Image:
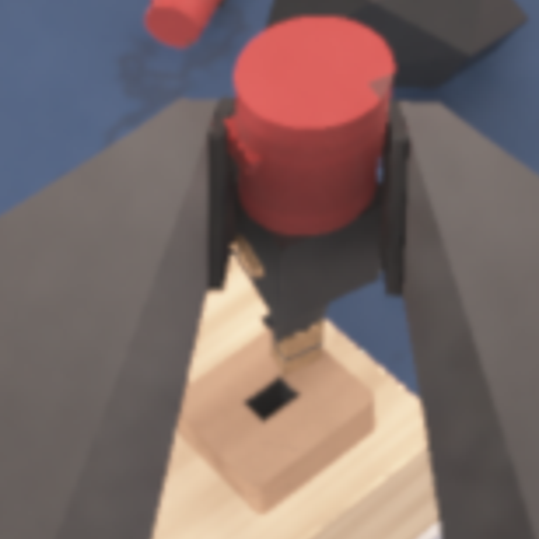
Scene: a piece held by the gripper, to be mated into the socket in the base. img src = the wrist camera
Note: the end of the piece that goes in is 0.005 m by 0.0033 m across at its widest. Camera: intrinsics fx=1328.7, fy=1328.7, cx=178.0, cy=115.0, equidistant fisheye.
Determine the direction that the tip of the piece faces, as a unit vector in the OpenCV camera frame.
[0.04, 0.63, 0.77]
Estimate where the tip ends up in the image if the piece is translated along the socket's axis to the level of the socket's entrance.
(297, 365)
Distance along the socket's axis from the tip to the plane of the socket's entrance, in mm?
1.6 mm
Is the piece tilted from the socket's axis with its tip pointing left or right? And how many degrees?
5.4 degrees left
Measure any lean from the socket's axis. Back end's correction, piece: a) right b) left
b
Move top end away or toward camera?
away
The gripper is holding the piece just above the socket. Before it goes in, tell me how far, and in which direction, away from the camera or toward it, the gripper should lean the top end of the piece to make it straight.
8.2 degrees, away from the camera
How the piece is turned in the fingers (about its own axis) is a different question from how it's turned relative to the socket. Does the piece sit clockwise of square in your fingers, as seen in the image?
No
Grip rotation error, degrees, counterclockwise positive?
+29.9°
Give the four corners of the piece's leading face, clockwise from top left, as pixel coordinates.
(270, 355), (307, 338), (321, 359), (283, 377)
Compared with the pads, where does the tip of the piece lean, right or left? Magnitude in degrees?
1.5 degrees left
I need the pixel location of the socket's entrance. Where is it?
(271, 398)
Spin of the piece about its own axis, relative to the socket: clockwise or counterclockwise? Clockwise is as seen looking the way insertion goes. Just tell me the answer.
Clockwise
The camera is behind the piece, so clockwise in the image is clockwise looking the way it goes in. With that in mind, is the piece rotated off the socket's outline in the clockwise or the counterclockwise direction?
It's rotated off in the clockwise direction.
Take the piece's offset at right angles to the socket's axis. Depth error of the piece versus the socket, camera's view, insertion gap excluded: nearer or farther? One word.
farther
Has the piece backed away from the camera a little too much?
Yes
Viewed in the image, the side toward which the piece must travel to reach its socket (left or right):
Left
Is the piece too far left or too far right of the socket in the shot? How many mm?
Right, 3.5 mm
